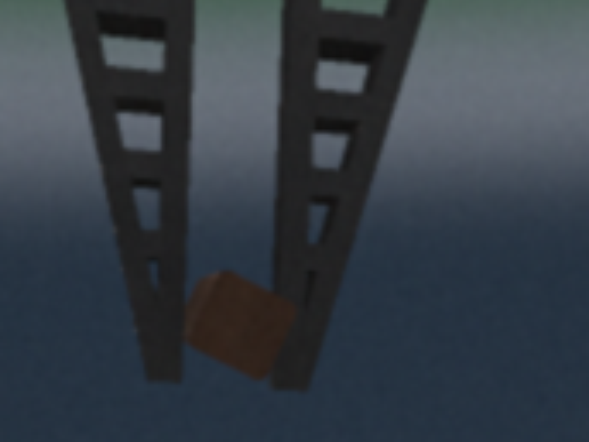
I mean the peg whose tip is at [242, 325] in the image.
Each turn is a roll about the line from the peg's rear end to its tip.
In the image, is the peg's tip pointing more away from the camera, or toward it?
Toward

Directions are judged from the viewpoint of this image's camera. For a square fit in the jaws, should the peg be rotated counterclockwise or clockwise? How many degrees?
Counterclockwise, 23 deg
